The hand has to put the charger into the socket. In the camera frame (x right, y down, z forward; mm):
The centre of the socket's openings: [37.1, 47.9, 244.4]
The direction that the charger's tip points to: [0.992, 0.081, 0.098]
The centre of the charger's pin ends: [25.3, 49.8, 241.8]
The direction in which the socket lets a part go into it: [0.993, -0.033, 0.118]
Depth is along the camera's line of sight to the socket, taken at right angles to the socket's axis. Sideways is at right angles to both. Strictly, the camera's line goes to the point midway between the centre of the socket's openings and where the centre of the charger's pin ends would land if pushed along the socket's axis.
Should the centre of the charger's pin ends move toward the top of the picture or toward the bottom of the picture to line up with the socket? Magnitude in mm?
1.7 mm up

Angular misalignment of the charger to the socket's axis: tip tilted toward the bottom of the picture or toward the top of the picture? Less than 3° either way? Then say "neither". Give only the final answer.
down

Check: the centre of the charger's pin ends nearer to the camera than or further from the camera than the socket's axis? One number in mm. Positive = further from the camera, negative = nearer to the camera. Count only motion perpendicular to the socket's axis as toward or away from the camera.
-0.9
